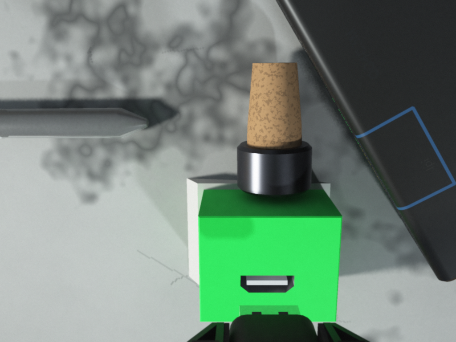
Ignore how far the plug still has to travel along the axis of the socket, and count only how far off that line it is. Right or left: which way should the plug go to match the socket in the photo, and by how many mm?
Right, 0.8 mm
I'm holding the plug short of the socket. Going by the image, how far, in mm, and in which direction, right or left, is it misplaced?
0.8 mm, left
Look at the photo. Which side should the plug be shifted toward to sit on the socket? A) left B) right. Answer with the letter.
B
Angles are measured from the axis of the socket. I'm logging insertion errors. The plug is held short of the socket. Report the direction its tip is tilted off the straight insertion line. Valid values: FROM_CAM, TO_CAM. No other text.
FROM_CAM
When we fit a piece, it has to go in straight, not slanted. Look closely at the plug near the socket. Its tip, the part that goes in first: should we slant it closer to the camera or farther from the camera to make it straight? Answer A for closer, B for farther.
A
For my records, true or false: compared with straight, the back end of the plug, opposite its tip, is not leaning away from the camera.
True
